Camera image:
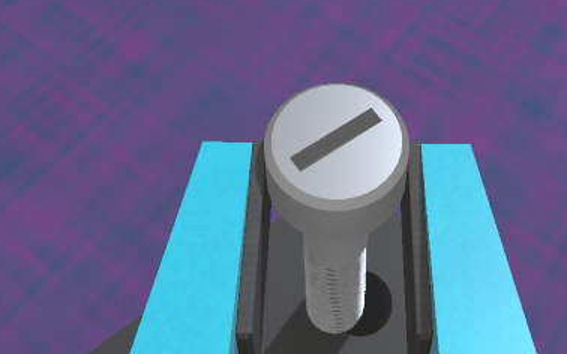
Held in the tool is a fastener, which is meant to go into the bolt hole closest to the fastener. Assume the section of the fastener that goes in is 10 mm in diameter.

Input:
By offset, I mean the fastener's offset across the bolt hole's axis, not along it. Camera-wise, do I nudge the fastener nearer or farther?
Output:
farther
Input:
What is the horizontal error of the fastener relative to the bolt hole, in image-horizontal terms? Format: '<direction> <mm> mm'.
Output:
left 4 mm
